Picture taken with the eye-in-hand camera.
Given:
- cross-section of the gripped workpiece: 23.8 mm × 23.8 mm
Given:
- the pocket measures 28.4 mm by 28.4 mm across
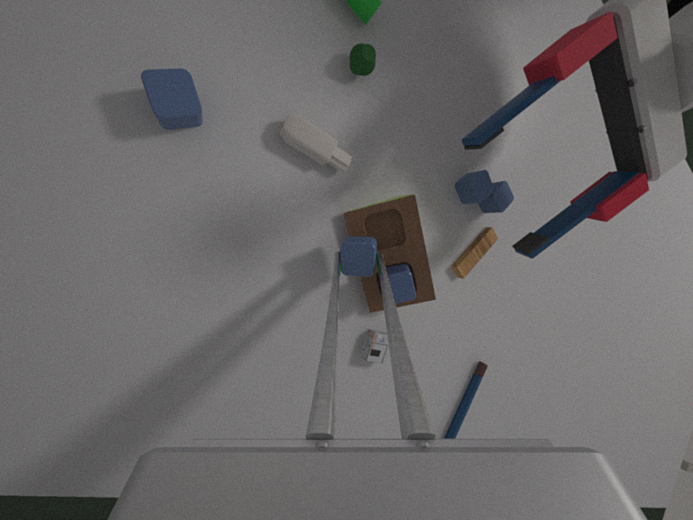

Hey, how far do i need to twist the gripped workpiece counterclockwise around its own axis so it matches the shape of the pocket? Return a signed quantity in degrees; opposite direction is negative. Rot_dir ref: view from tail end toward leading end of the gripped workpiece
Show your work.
Across its leading end, its midline runs from (345, 251) to (375, 252)
Matched to the pocket, that would run from (346, 255) to (375, 248)
So it's rolled about 15° clockwise
Final answer: 15
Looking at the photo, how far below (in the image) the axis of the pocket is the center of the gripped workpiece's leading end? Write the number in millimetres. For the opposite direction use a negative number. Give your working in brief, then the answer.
Leading end at (360, 252), pocket at (384, 230)
Gap along the axis ≈ 9.8 mm
Pushed straight in, it lands at (361, 249)
Its miss has a component of 19.0 px down in the image
Scale that way ≈ 1.27 px/mm
Offset = 19.0 / 1.27 = 15.0 mm
Final answer: 15.0
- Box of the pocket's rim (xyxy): [362, 207, 407, 252]
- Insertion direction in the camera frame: [0.09, -0.27, 0.96]
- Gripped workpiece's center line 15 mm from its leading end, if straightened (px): (359, 257)
